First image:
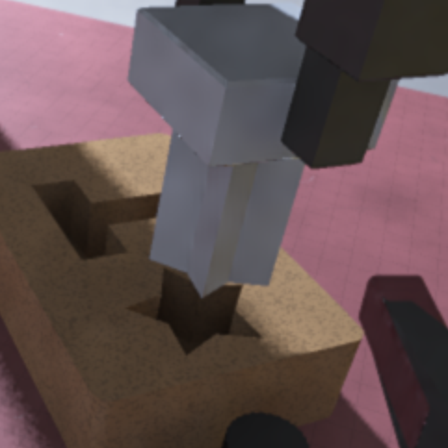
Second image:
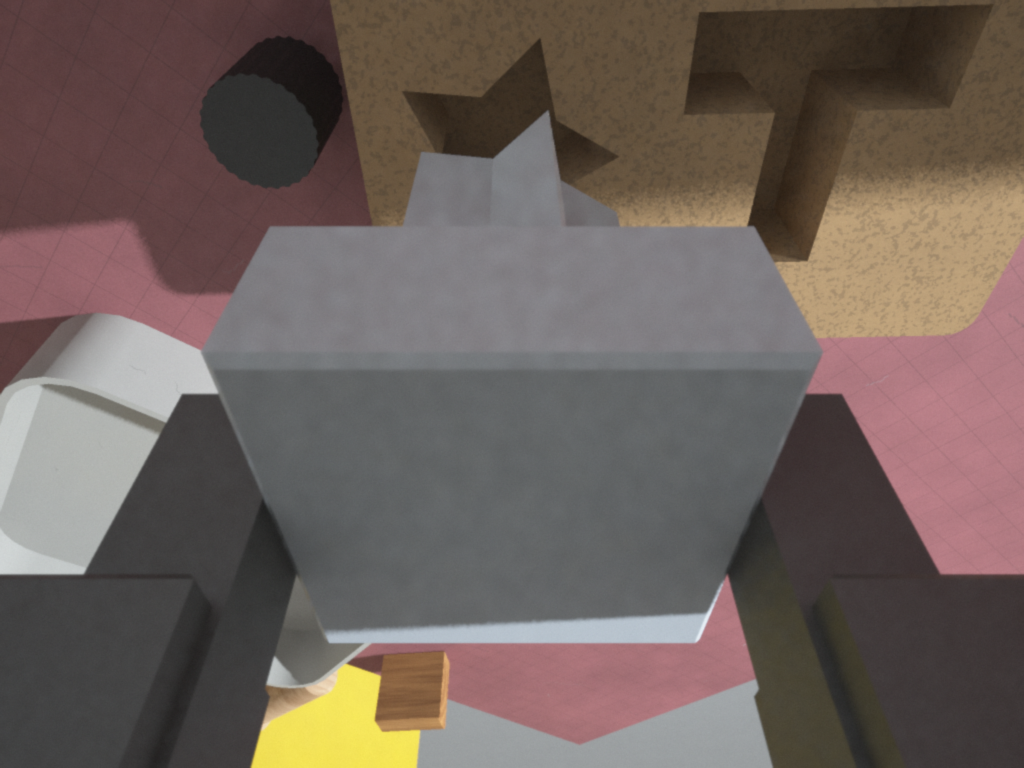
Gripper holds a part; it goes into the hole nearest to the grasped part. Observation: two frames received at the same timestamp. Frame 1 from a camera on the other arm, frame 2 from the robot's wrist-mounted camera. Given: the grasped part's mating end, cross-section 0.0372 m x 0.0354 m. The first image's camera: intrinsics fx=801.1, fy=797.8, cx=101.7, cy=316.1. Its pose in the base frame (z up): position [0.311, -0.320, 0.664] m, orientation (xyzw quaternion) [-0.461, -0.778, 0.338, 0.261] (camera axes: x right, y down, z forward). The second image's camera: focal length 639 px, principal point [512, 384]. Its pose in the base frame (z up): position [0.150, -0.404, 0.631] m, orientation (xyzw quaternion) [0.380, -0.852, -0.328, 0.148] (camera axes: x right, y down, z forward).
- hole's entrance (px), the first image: [196, 309]
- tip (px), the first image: [211, 261]
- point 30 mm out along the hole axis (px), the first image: [213, 232]
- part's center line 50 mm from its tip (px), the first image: [246, 113]
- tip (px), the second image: [512, 212]
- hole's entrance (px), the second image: [504, 159]
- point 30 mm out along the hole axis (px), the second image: [502, 232]
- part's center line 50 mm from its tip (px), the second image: [512, 399]
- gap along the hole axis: 1.73 cm
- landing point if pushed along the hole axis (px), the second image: [511, 172]
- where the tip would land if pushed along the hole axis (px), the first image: [201, 304]

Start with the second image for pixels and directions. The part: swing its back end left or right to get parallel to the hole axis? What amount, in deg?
0 degrees

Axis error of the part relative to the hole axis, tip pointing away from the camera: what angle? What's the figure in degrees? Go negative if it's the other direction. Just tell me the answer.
-1

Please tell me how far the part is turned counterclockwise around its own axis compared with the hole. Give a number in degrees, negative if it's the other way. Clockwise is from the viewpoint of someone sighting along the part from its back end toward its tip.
-1

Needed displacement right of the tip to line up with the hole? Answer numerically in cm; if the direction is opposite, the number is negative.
-0.16

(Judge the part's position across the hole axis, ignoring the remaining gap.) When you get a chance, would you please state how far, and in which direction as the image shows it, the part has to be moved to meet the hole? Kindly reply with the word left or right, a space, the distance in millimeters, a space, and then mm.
left 1.6 mm

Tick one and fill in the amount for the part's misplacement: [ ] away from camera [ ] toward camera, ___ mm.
Away from camera, 2.7 mm

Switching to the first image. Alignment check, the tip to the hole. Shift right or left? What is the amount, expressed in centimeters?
left, 0.14 cm

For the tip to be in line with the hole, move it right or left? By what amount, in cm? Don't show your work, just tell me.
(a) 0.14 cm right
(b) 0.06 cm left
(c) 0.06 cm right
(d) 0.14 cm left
d
